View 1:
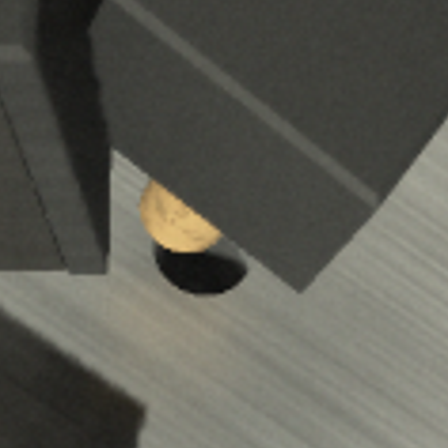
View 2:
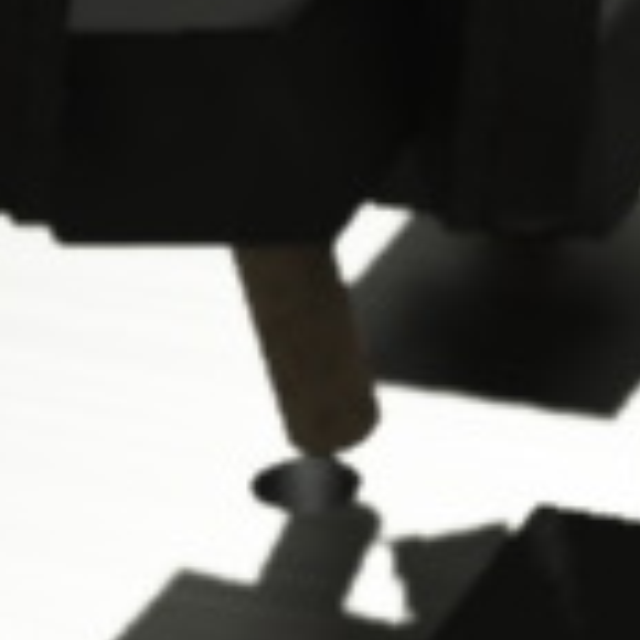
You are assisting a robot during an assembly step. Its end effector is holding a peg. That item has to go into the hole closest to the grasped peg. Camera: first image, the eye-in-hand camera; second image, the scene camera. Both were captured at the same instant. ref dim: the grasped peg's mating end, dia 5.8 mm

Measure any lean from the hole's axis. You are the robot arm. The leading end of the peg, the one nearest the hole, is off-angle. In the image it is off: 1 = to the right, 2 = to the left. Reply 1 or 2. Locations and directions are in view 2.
1
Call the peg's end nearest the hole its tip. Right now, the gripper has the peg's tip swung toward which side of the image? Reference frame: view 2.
Right
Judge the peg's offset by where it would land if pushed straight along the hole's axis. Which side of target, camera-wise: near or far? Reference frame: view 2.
Near.
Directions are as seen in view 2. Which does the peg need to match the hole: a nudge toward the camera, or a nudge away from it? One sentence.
It needs a nudge away from the camera.
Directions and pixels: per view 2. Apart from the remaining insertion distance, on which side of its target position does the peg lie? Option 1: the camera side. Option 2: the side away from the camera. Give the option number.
1
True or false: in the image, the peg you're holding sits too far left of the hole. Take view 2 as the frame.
False
